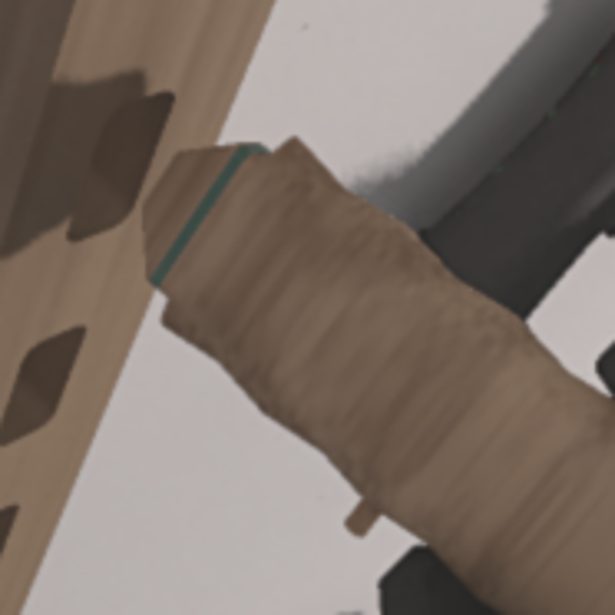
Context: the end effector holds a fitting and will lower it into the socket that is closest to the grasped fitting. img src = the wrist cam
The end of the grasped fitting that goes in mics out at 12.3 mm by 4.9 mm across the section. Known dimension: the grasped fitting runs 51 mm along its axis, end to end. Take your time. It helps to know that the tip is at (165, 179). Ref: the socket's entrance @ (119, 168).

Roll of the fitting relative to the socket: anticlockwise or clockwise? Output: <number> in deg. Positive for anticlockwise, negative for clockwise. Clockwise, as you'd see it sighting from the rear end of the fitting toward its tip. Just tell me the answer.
-25
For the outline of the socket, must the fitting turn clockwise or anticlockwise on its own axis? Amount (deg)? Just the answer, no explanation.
Anticlockwise, 25 degrees
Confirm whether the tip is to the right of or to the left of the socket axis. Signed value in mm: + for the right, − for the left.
1.9
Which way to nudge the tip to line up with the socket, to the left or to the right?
Left
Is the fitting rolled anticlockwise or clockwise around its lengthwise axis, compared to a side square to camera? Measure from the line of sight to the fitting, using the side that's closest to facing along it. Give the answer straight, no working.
Anticlockwise
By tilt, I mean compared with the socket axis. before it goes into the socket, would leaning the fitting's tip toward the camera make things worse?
yes
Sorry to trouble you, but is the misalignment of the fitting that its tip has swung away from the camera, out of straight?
No
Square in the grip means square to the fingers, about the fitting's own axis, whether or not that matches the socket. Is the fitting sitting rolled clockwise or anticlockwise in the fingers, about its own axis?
Anticlockwise
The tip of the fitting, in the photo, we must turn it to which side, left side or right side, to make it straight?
right
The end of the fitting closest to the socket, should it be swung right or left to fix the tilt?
It should be swung right.
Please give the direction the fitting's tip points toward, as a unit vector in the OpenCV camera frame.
[-0.75, -0.63, 0.20]
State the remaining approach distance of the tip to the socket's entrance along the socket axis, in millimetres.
2.9 mm
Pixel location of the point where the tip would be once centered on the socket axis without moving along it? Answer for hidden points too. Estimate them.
(144, 195)
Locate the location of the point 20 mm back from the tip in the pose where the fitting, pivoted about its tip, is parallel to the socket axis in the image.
(348, 373)
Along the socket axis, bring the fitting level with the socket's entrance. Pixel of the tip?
(139, 152)
